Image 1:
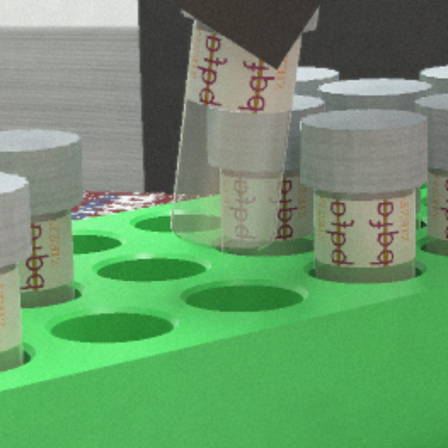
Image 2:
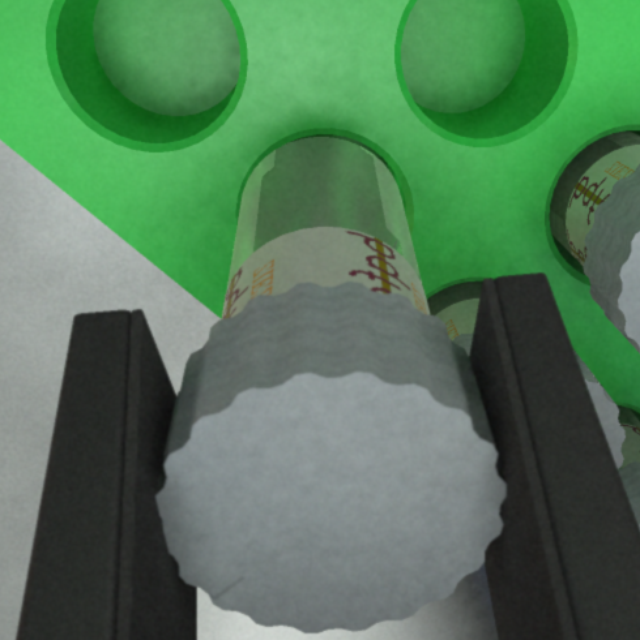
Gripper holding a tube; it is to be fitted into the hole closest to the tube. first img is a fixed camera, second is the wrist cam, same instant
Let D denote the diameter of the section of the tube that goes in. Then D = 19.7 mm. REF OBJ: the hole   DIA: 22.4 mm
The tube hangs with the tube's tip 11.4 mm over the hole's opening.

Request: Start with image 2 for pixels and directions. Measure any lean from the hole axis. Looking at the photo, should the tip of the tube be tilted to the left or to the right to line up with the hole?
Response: To the left.

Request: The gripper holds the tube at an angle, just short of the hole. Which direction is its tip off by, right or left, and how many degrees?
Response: Right, 2 degrees

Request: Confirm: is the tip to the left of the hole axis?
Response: Yes

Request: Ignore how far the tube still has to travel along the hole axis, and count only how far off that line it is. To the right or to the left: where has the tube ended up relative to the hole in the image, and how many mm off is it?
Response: To the left, 0.8 mm

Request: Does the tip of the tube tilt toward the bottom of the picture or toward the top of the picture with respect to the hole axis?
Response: Up

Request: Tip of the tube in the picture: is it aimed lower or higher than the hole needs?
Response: higher

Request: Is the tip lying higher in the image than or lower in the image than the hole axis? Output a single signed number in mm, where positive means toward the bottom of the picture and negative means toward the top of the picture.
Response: -3.9
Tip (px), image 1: x=221, y=237
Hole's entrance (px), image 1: x=244, y=295
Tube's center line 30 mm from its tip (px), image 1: x=241, y=80
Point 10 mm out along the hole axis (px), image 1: x=243, y=243
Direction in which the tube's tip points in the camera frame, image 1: [-0.10, 0.96, 0.28]
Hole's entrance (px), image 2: x=326, y=217
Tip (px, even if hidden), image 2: x=322, y=211
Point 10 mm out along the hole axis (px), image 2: x=329, y=238
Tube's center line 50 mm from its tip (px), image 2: x=333, y=483
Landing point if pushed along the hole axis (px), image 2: x=319, y=190
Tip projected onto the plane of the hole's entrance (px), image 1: x=223, y=295
